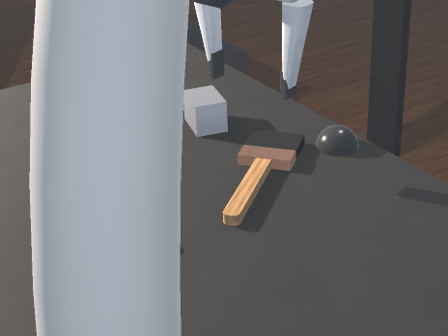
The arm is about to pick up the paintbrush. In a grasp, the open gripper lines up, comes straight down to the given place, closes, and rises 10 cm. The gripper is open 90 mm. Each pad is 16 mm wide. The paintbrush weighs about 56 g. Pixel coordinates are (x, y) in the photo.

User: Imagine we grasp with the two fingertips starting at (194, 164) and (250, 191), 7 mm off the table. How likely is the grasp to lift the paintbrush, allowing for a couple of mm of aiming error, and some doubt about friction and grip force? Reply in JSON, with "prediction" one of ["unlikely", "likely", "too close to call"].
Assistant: {"prediction": "unlikely"}
